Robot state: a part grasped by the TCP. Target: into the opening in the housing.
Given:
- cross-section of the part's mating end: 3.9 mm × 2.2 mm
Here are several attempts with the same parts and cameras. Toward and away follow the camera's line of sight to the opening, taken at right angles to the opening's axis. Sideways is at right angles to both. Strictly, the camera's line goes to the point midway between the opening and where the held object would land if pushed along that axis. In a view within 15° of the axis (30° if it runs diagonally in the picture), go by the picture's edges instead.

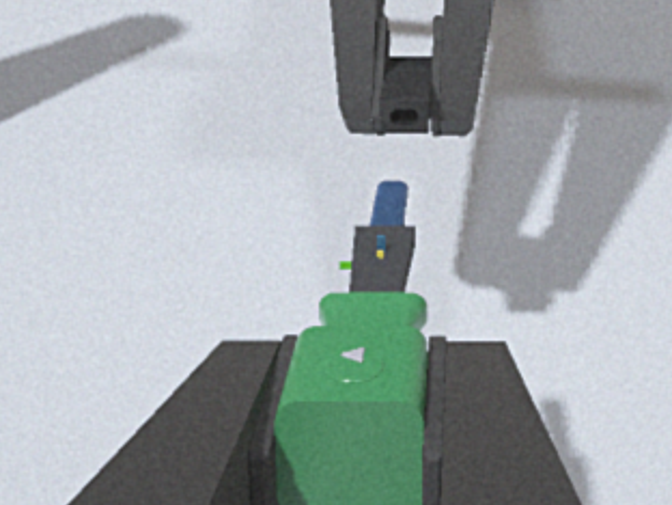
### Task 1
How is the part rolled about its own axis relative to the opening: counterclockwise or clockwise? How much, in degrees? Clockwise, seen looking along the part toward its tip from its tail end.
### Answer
0 degrees

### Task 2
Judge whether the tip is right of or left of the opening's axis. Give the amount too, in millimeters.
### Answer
0.0 mm

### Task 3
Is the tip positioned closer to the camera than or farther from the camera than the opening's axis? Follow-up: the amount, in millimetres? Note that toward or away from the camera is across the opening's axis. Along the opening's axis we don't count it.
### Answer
0.0 mm

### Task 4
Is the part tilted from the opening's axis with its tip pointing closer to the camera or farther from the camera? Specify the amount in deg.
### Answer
0 degrees

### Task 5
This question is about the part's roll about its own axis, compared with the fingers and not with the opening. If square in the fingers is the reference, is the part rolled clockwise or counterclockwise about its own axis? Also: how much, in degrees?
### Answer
0 degrees
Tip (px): (392, 188)
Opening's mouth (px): (404, 117)
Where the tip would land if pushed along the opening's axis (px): (404, 117)

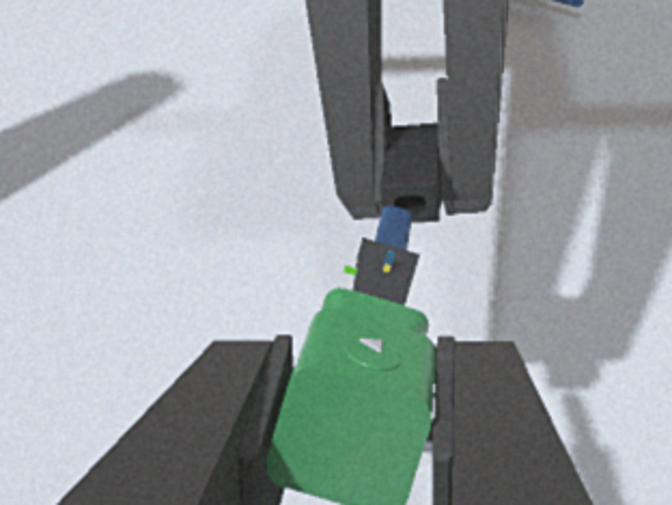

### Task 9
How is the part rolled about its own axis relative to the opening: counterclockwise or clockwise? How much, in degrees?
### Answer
Clockwise, 21 degrees

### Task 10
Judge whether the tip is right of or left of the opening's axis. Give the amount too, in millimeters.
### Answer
Left, 1.4 mm

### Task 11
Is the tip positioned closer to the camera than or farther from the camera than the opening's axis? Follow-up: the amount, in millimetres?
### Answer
0.0 mm

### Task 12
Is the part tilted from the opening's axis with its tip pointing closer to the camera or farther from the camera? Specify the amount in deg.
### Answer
Farther, 5 degrees

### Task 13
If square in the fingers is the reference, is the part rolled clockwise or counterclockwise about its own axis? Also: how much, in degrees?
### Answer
Clockwise, 16 degrees
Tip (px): (397, 216)
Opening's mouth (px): (410, 204)
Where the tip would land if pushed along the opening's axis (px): (398, 203)

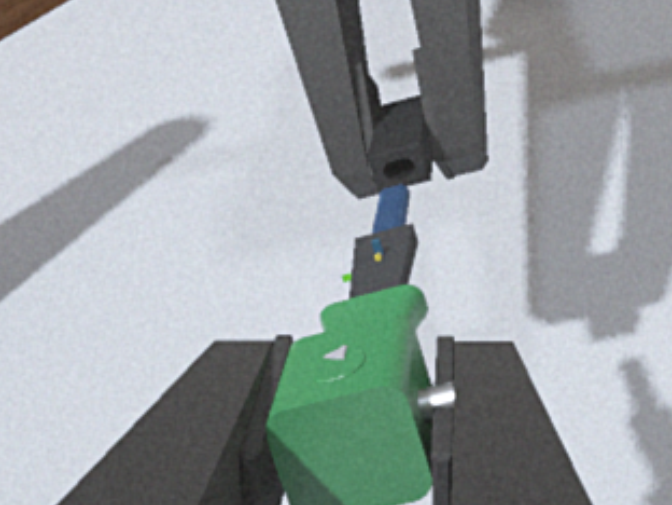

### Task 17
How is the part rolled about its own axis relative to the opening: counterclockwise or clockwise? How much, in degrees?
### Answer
0 degrees

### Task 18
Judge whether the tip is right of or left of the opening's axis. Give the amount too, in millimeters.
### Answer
0.0 mm

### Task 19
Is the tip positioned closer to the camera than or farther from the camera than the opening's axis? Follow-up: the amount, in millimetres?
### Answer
0.0 mm

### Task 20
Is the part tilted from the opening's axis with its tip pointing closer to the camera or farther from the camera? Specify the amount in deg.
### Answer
0 degrees

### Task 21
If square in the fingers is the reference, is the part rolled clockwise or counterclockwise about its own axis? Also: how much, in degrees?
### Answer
Counterclockwise, 16 degrees
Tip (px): (394, 194)
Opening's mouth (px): (399, 169)
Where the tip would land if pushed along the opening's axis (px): (399, 169)

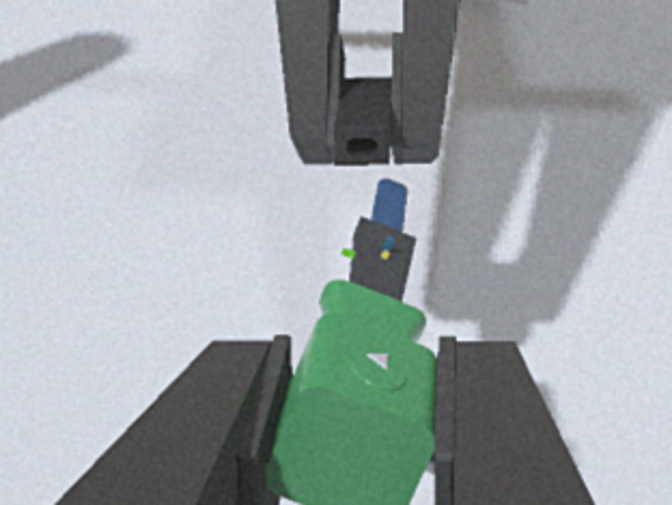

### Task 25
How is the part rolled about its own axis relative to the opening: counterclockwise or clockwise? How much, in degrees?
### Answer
Clockwise, 24 degrees

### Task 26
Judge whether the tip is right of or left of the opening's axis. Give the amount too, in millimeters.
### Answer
Right, 4.4 mm

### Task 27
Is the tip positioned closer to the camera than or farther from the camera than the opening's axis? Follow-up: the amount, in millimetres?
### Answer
Farther, 0.9 mm

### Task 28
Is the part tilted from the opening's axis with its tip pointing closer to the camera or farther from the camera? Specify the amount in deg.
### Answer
0 degrees

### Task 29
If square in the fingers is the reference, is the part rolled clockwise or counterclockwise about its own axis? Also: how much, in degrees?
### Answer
Clockwise, 22 degrees
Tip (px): (392, 188)
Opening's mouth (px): (361, 147)
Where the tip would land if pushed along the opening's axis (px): (394, 156)

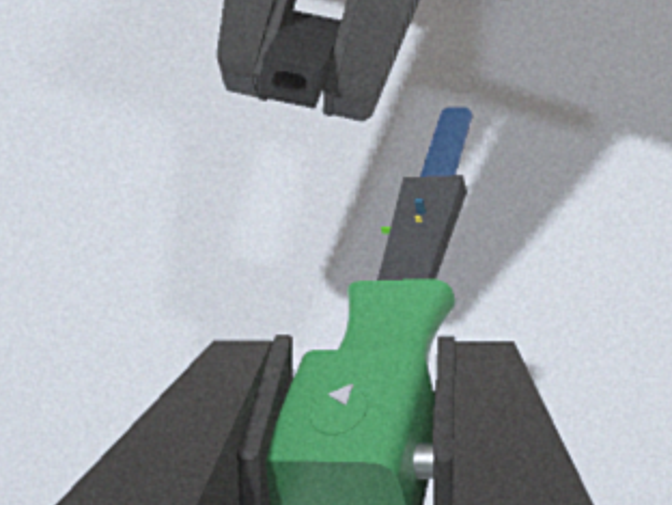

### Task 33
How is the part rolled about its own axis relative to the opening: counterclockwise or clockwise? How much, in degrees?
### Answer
Counterclockwise, 21 degrees

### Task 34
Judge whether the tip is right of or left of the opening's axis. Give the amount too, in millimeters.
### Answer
Right, 19.8 mm

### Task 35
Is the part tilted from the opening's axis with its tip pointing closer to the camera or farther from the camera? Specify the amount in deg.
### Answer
Closer, 18 degrees

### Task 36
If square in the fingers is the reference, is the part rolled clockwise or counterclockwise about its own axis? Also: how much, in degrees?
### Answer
Counterclockwise, 11 degrees
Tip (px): (456, 114)
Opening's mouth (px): (289, 82)
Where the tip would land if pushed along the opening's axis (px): (456, 112)

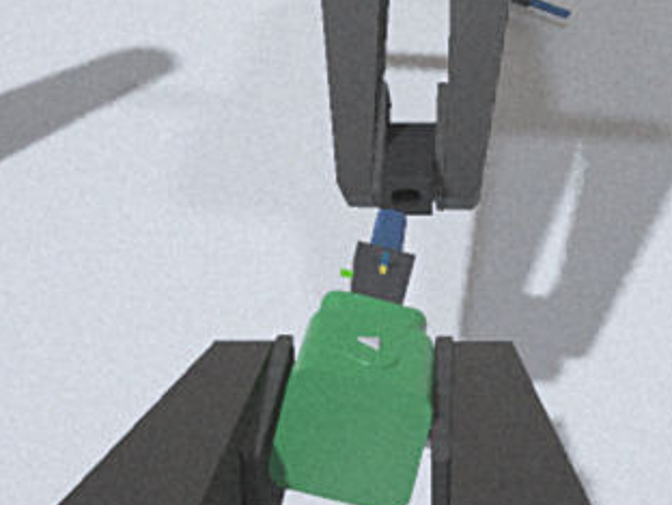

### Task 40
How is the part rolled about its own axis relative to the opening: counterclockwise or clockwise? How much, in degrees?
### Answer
Clockwise, 14 degrees

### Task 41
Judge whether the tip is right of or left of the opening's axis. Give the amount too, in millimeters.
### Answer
Left, 1.5 mm

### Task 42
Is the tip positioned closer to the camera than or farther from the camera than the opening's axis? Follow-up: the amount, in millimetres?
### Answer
Closer, 3.3 mm

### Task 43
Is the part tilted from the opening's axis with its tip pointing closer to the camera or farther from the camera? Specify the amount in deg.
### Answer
Farther, 6 degrees

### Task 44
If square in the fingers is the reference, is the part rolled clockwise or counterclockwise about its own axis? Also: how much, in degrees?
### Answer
Clockwise, 14 degrees
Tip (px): (391, 218)
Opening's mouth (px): (406, 198)
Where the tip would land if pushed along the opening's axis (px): (398, 173)

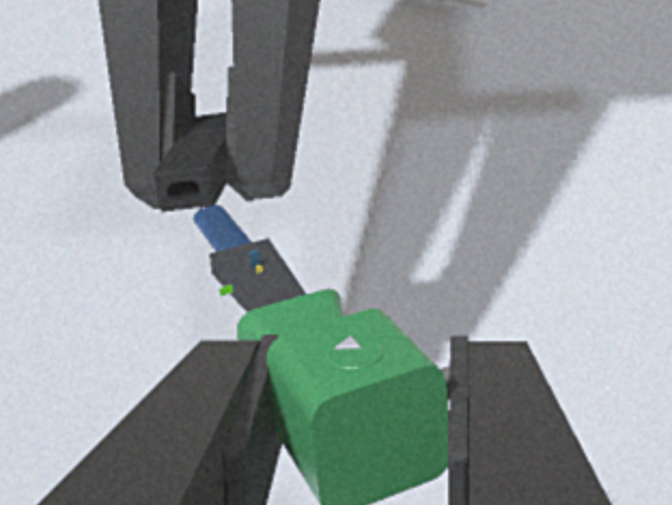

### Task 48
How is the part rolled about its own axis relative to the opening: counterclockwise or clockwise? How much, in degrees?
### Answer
Clockwise, 3 degrees

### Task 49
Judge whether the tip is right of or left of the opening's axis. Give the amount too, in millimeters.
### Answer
Right, 4.2 mm

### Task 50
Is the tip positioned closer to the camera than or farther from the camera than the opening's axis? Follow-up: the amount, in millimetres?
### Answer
Closer, 3.8 mm

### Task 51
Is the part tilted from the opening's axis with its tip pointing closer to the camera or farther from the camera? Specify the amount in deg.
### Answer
Farther, 17 degrees

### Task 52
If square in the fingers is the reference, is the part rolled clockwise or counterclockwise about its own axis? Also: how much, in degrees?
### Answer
Counterclockwise, 5 degrees
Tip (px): (209, 215)
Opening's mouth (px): (183, 190)
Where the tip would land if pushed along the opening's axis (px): (226, 182)

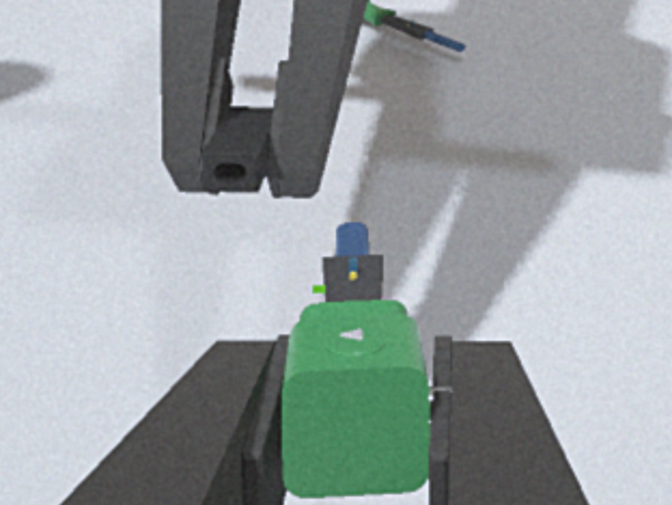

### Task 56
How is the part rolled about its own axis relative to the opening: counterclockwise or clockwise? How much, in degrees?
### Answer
Counterclockwise, 3 degrees

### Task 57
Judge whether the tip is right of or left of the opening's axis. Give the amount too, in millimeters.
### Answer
Right, 16.5 mm

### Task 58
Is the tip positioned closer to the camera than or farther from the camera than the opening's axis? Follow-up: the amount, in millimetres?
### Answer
Farther, 0.4 mm

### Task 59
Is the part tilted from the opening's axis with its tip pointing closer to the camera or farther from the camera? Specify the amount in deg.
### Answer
Farther, 5 degrees

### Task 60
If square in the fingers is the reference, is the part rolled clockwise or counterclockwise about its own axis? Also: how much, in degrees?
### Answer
0 degrees
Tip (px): (352, 230)
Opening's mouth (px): (230, 173)
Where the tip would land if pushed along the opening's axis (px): (354, 212)
